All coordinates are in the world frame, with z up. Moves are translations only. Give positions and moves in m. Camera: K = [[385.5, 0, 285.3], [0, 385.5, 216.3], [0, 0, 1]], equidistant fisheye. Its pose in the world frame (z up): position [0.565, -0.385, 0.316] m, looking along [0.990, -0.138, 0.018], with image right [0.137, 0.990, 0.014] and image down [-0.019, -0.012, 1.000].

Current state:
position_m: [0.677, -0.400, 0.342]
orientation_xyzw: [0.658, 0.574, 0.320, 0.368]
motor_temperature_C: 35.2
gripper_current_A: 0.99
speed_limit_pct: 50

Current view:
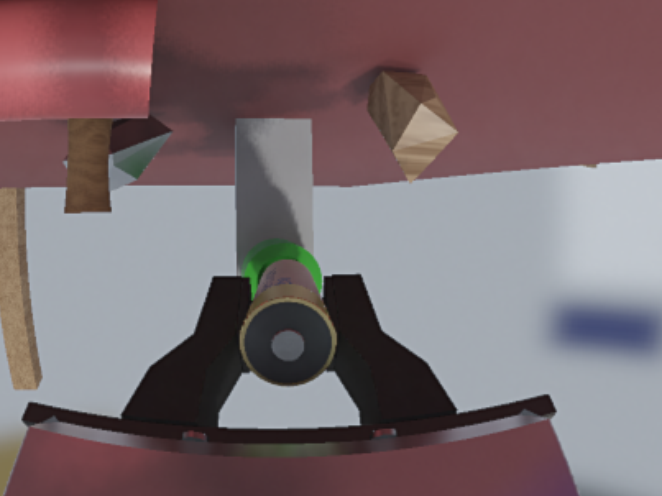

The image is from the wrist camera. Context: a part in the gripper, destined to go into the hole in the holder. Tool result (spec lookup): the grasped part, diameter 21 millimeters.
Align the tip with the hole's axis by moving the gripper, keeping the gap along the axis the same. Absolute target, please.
[0.677, -0.400, 0.343]
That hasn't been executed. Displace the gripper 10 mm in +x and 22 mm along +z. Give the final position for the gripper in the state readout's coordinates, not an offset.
[0.687, -0.400, 0.364]
